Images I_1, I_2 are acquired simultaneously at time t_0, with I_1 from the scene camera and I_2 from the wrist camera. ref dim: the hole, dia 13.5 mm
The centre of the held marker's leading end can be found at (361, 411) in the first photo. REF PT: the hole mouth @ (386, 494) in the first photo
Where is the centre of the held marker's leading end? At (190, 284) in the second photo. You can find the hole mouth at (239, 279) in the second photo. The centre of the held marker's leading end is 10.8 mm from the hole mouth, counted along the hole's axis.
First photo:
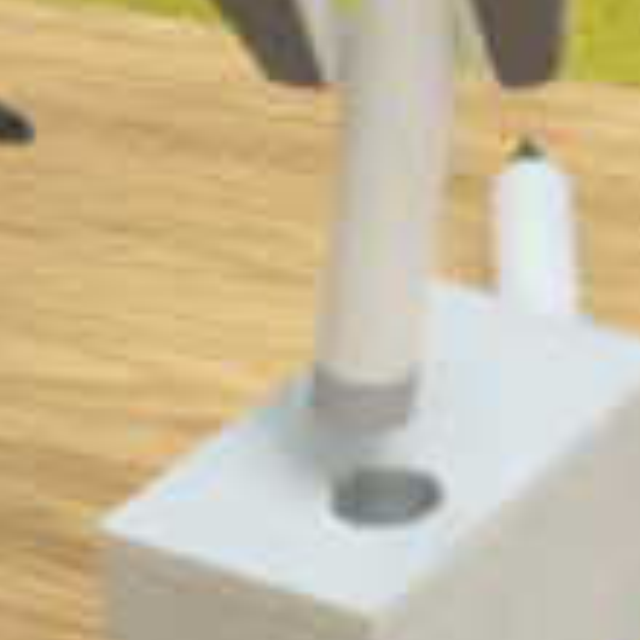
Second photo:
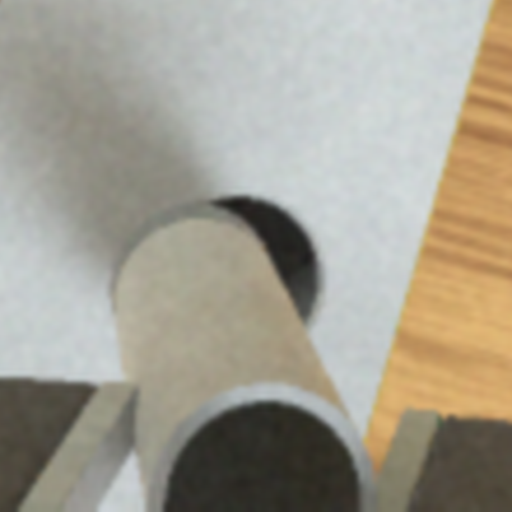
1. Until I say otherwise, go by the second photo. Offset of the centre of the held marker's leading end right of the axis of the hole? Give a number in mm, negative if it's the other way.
-3.1
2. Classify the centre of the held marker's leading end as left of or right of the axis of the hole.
left
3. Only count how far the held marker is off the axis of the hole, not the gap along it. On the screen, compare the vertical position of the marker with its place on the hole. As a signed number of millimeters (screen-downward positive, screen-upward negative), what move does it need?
+1.6 mm
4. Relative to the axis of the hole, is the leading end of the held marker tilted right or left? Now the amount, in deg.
left, 9°
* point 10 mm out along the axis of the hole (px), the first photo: (381, 426)
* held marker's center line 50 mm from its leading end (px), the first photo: (401, 65)
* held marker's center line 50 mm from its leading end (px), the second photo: (240, 436)
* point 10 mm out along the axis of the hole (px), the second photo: (229, 302)
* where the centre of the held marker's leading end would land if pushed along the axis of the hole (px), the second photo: (202, 259)
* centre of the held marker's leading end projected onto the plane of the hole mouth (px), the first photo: (366, 484)
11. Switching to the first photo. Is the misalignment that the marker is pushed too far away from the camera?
Yes
